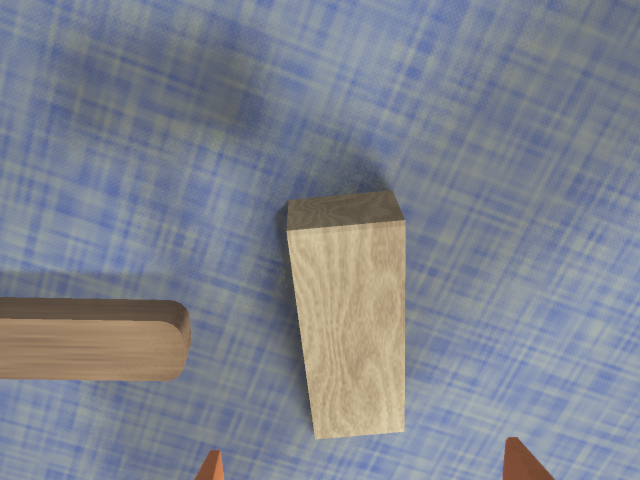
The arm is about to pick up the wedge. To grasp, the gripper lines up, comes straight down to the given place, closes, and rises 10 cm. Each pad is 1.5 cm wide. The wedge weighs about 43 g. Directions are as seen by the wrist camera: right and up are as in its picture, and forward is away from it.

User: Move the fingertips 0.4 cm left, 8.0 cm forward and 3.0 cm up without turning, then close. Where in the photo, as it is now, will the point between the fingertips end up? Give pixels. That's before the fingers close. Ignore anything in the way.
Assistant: [338, 306]

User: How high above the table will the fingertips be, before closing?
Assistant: 1.4 cm

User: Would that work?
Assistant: Yes.

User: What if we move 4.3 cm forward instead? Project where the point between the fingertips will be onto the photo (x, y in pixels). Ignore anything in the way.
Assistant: [354, 415]

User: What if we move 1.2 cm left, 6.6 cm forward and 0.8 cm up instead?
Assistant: [317, 374]

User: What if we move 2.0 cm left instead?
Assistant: [283, 464]

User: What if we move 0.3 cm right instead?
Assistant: [374, 464]

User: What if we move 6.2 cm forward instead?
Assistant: [351, 400]

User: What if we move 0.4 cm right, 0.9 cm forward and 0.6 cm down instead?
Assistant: [376, 476]
